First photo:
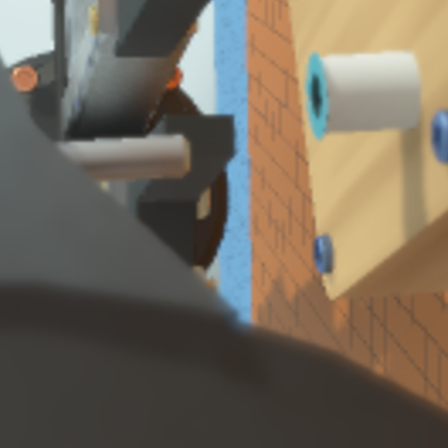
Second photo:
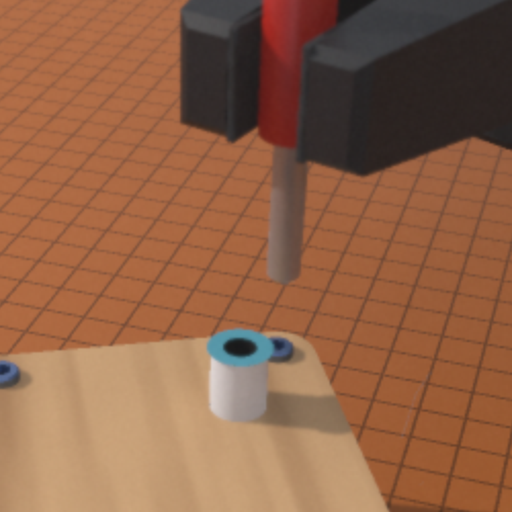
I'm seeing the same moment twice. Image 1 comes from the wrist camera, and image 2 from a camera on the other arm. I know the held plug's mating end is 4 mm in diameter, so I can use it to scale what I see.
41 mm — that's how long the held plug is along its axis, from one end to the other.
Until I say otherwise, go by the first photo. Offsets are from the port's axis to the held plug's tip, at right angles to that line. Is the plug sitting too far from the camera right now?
Yes
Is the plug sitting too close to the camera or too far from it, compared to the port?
Too far
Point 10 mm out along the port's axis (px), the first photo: (211, 102)
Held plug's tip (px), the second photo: (283, 277)
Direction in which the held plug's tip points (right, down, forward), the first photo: [1.00, -0.07, 0.04]
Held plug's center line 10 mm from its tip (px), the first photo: (84, 162)
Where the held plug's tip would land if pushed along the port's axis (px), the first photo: (313, 147)
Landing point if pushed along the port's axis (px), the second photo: (278, 362)
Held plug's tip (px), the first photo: (188, 155)
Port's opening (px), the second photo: (240, 347)
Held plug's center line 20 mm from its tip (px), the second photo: (293, 116)
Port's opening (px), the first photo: (316, 96)
